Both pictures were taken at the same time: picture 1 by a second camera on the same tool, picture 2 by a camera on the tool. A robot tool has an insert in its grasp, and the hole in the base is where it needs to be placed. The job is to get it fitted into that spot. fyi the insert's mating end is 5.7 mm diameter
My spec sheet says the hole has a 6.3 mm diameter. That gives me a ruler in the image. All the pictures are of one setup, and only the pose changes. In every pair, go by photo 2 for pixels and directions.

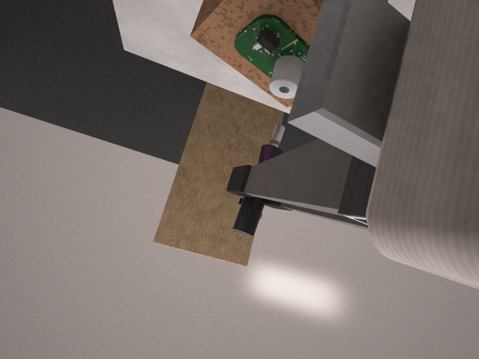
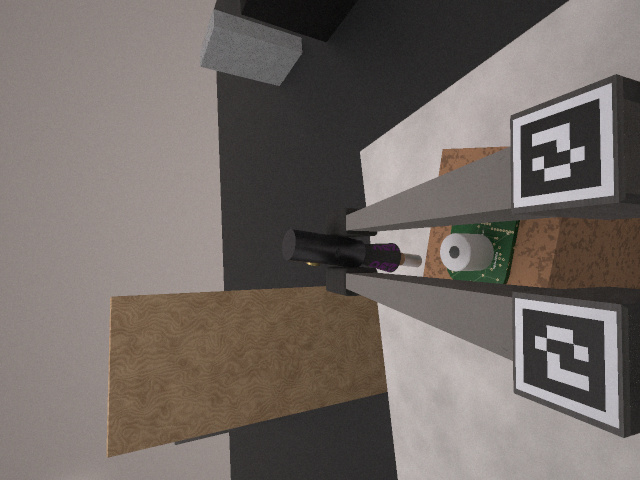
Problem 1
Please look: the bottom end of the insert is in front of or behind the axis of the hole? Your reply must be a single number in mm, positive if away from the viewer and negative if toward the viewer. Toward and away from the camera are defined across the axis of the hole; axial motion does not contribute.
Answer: 1.6
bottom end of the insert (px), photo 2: (417, 261)

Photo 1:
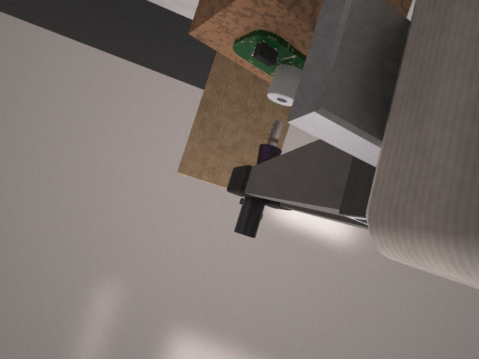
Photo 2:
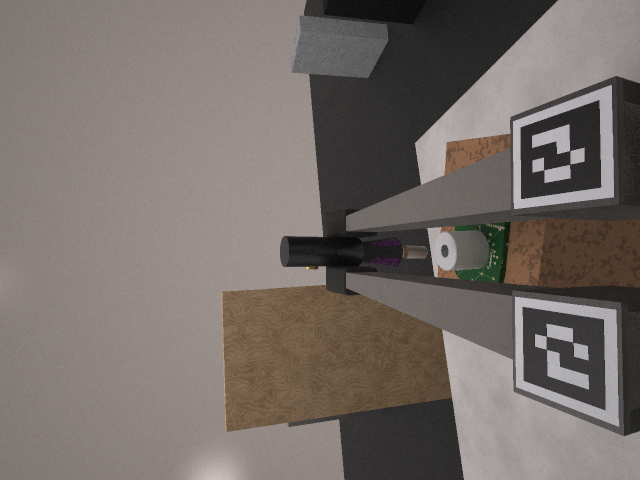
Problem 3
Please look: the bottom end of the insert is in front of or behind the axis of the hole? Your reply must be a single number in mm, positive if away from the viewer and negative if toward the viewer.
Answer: -5.7
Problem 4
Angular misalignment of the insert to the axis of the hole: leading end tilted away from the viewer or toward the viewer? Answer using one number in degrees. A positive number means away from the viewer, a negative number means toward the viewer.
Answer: 10
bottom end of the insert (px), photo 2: (423, 252)

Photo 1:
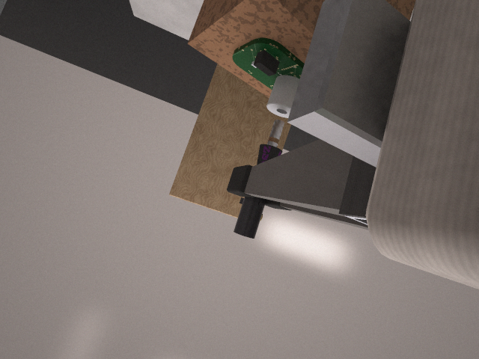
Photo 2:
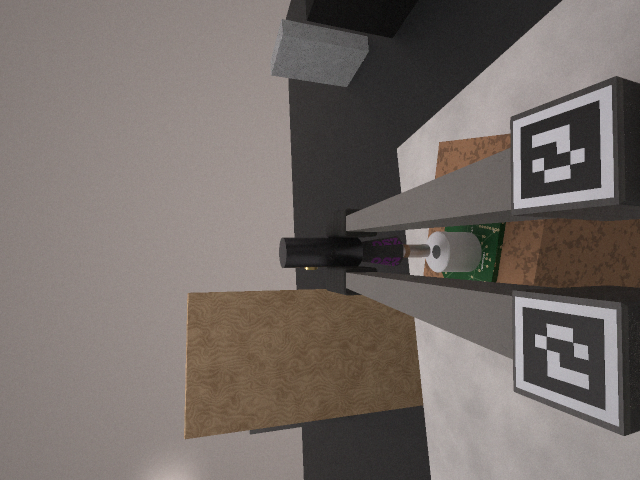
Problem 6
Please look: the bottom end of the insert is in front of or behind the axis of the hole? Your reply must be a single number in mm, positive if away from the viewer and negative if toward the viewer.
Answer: -2.7
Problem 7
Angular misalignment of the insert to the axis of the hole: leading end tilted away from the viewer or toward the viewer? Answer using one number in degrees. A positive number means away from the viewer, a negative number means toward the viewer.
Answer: 2
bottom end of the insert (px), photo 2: (426, 250)
